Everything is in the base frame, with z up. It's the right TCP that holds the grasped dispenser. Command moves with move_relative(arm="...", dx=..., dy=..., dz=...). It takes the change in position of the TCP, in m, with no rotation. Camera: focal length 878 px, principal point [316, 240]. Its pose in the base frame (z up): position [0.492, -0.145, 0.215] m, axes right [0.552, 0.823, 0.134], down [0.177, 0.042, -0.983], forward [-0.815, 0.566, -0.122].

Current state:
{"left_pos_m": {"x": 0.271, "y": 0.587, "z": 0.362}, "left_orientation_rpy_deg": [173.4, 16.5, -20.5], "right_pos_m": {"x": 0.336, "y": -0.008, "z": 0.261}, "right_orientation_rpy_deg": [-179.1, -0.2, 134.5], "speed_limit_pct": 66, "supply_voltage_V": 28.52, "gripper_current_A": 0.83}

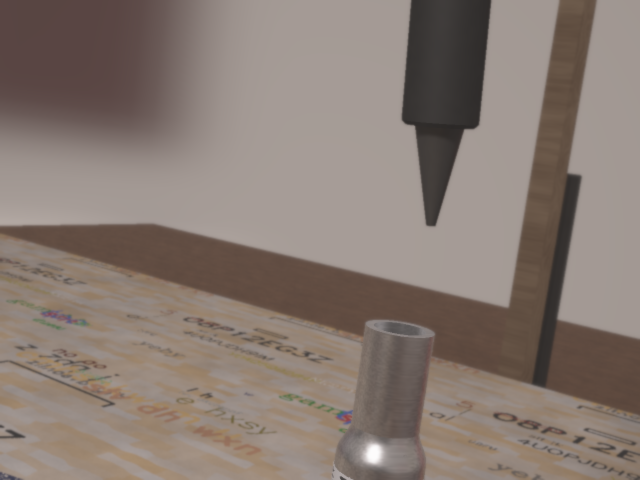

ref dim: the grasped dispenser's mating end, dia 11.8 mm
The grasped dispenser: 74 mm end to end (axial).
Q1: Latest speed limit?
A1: 66%

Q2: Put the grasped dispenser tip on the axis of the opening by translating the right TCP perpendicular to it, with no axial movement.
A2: move_relative(arm="right", dx=-0.002, dy=-0.003, dz=0.000)

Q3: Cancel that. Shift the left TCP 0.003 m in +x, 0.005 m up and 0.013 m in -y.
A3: move_relative(arm="left", dx=0.003, dy=-0.013, dz=0.005)
